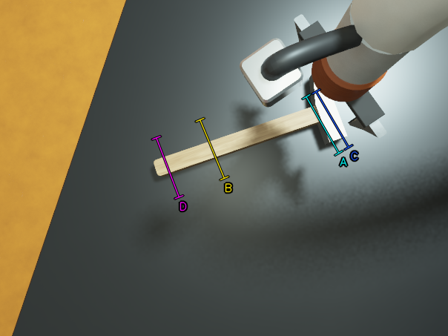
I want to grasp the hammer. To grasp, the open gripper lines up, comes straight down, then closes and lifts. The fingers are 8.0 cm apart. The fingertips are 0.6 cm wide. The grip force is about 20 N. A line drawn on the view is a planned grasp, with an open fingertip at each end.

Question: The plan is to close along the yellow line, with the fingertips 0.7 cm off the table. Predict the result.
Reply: It swings in the fingers, since they grip too far from its center of mass.
